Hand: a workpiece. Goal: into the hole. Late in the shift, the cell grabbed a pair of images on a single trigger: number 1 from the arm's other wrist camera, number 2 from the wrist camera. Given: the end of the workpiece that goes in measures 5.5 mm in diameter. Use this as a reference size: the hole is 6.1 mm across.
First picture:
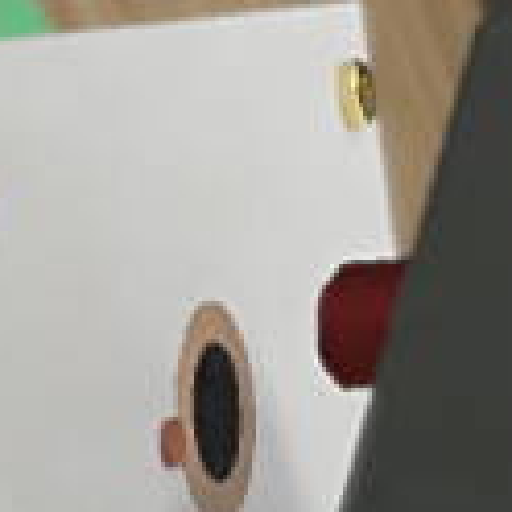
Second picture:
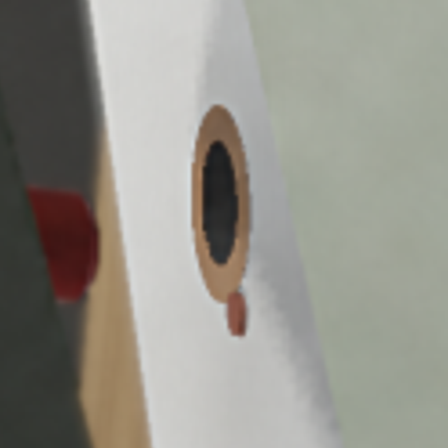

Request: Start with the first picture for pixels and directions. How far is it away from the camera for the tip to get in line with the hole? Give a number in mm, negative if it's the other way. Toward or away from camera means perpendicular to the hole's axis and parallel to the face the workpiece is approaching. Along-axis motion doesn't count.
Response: 1.8
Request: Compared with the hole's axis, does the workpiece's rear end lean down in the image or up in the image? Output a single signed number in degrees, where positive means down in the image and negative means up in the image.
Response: 5
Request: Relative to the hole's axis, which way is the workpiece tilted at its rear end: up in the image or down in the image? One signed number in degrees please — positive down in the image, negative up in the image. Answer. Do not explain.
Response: 5
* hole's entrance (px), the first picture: (216, 410)
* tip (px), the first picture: (328, 327)
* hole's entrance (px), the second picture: (219, 202)
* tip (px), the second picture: (89, 248)
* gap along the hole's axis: 6.2 mm
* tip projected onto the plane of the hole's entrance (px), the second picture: (209, 257)
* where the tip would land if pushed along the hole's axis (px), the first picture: (197, 349)
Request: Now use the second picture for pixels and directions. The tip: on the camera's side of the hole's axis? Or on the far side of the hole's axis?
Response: far side
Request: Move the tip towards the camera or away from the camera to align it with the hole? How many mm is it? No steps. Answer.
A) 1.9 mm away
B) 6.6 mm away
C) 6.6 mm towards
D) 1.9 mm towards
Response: D
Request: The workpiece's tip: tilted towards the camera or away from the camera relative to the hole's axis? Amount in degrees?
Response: 4° away
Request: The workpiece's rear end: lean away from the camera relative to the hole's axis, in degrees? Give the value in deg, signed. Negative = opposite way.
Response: -4
